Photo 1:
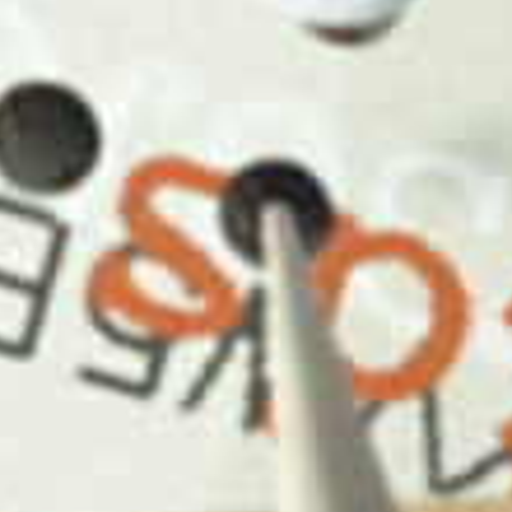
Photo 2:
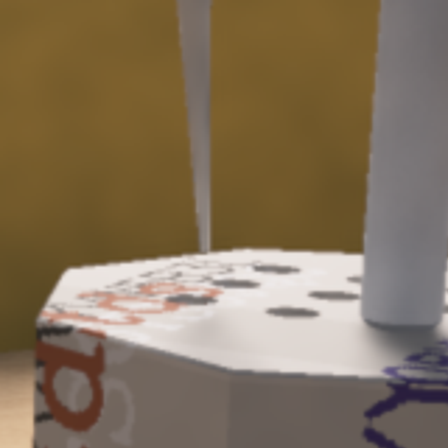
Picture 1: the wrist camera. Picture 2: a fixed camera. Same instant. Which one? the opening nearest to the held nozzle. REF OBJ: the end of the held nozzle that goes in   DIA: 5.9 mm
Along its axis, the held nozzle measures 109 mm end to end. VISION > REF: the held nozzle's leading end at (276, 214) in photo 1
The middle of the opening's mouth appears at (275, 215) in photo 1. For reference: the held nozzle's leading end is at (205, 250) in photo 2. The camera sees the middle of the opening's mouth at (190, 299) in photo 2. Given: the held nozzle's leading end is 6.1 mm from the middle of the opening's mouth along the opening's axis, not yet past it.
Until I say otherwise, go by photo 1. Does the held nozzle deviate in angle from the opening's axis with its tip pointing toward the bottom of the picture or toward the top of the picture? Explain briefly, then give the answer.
Tip at (276, 214)
30 mm back along its center line: (318, 415)
If it were straight, that would be at (209, 367)
The difference has a component of 50.4 px toward the bottom of the picture
At about 21.7 px/mm, that's 50.4 / 21.7 = 2.3 mm
Its rear end leans asin(2.3 / 30) = 4° that way, so its tip points toward the top of the picture
Answer: Up
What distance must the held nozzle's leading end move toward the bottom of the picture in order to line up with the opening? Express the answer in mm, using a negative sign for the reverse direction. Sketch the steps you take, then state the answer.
Tip at (276, 214), opening at (275, 215)
Gap along the axis ≈ 6.1 mm
Pushed straight in, it lands at (287, 188)
Its miss has a component of 27.1 px toward the top of the picture
Scale that way ≈ 18.25 px/mm
Offset = 27.1 / 18.25 = 1.5 mm
Answer: 1.5
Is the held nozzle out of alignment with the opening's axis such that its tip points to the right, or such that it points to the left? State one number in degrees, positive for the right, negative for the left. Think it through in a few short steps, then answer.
Tip at (276, 214)
30 mm back along its center line: (318, 415)
If it were straight, that would be at (209, 367)
The difference has a component of 105.8 px to the right
At about 22.49 px/mm, that's 105.8 / 22.49 = 4.7 mm
Its rear end leans asin(4.7 / 30) = 9° that way, so its tip points to the left
Answer: -9
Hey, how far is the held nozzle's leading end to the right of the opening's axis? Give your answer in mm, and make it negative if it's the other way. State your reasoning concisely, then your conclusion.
Tip at (276, 214), opening at (275, 215)
Gap along the axis ≈ 6.1 mm
Pushed straight in, it lands at (287, 188)
Its miss has a component of 13.0 px to the right
Scale that way ≈ 18.59 px/mm
Offset = 13.0 / 18.59 = 0.7 mm
Answer: 0.7
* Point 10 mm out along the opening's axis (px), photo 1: (256, 260)
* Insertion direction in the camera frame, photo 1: [0.00, -0.33, 0.94]
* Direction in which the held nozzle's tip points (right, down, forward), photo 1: [-0.16, -0.40, 0.90]
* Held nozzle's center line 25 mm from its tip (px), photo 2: (195, 40)
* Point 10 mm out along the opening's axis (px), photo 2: (194, 216)
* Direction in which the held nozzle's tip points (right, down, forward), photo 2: [0.09, 0.92, 0.37]
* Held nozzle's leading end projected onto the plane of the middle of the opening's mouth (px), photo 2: (202, 301)
